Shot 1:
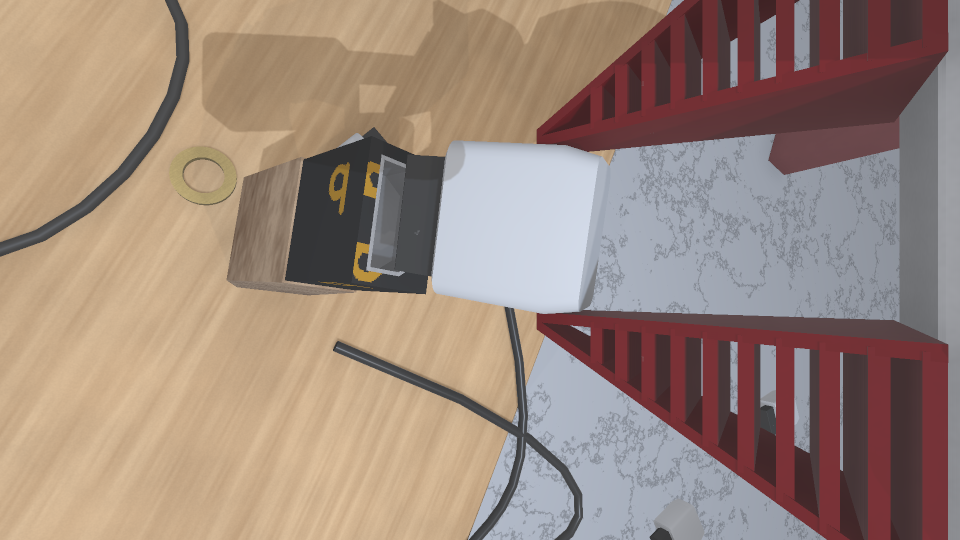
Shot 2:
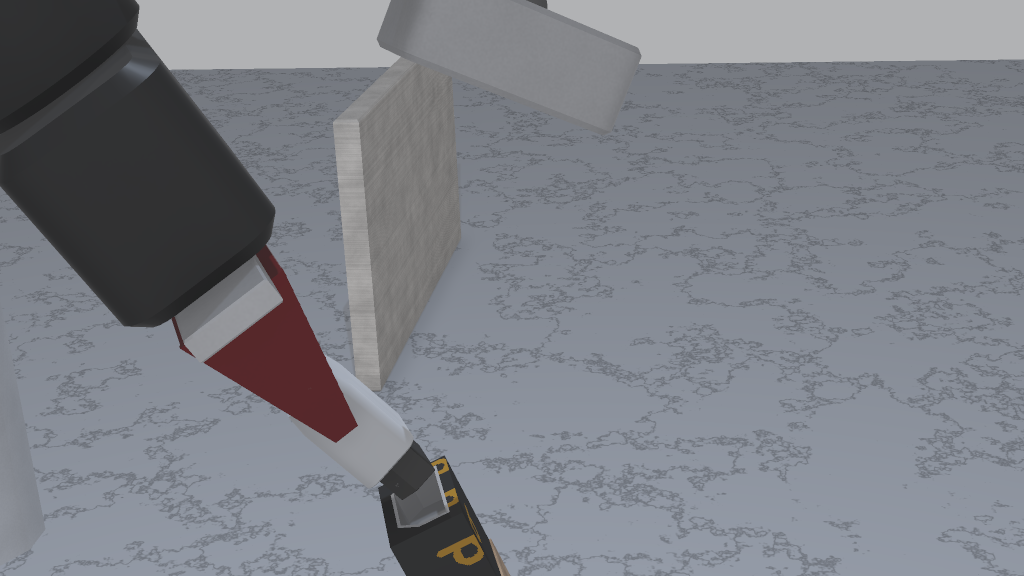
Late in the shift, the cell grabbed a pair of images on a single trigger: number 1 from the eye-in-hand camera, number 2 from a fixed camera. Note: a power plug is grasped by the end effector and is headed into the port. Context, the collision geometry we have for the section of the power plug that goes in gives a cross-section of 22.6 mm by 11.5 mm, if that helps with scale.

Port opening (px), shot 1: (400, 219)
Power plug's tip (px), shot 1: (415, 215)
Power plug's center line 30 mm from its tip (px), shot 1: (556, 231)
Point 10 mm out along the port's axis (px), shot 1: (430, 215)
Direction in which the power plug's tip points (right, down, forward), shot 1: [-0.91, -0.15, 0.38]
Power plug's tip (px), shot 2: (412, 474)
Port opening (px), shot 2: (418, 499)
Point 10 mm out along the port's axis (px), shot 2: (402, 469)
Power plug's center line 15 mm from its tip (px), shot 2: (369, 438)
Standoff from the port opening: 7 mm
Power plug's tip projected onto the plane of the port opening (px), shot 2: (424, 496)
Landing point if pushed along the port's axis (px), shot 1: (393, 218)

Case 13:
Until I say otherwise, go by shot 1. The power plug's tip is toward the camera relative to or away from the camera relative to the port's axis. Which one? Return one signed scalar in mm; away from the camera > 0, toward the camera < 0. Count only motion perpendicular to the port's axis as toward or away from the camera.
-2

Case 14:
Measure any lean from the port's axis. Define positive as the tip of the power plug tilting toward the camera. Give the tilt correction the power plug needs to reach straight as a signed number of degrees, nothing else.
-18.2

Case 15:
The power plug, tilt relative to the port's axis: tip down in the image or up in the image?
Up

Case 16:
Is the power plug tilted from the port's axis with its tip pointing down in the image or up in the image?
Up

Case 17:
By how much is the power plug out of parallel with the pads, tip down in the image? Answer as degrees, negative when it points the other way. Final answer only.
-8.4

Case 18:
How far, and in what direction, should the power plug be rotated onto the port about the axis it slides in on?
8.9 degrees clockwise

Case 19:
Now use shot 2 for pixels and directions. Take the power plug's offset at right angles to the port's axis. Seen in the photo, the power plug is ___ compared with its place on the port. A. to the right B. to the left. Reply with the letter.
A

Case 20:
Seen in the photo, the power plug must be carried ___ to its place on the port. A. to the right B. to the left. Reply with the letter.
B
